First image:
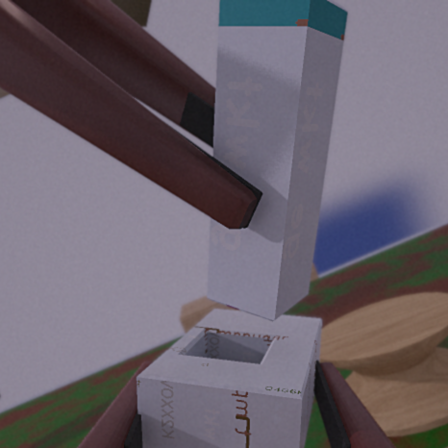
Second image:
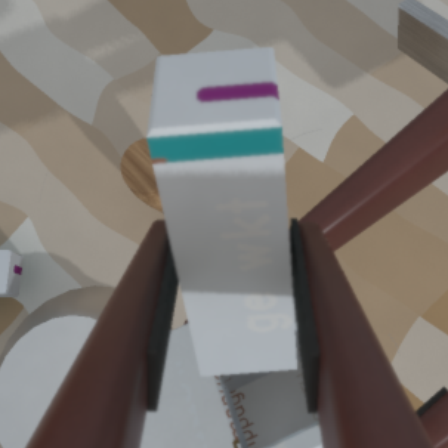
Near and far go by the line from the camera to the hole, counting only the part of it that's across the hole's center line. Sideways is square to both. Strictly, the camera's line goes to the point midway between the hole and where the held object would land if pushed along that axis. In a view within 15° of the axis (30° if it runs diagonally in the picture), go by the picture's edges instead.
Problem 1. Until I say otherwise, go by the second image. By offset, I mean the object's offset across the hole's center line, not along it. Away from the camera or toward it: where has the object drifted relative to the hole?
Away from it
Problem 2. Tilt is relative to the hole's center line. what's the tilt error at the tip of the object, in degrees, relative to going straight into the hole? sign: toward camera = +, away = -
+4°
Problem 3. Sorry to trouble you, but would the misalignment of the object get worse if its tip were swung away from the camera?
No
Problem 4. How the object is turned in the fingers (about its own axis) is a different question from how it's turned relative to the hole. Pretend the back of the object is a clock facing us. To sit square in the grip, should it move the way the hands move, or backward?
It should move the way the hands move, 2°.
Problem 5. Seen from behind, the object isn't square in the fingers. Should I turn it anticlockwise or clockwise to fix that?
clockwise
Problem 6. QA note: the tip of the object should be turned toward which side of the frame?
Right
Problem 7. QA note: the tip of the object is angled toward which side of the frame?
Left
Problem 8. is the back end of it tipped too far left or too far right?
right
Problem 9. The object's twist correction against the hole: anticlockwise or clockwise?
The twist correction is anticlockwise.
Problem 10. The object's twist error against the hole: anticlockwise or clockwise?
The twist error is clockwise.
